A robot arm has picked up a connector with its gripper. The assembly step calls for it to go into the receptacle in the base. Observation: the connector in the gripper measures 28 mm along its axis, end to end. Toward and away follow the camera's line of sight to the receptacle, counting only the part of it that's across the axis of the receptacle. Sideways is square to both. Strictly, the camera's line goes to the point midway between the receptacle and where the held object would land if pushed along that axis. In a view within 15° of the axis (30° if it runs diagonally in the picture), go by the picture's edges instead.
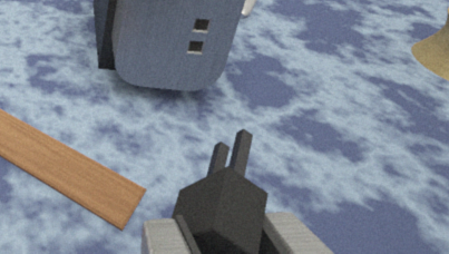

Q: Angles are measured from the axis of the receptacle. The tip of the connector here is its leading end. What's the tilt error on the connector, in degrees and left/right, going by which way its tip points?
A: 26° right
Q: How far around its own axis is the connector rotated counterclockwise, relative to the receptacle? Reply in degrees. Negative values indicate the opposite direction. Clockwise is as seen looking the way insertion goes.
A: -22
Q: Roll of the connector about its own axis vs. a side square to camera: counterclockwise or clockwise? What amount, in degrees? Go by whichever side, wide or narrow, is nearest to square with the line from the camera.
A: Clockwise, 29°
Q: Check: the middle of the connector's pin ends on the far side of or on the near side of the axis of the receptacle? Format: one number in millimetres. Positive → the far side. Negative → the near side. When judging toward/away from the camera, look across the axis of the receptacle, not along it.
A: -1.1
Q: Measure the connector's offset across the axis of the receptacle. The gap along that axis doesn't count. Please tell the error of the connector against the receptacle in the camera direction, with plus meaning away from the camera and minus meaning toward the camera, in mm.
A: -1.1 mm
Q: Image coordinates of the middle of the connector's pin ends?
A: [233, 139]
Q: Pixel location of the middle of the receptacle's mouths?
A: [199, 36]
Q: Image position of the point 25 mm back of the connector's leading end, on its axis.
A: [209, 240]
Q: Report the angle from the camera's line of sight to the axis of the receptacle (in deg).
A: 36°
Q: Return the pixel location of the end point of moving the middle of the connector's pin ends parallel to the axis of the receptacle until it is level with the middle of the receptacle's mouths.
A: [192, 35]
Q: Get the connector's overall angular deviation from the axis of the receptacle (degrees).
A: 26°
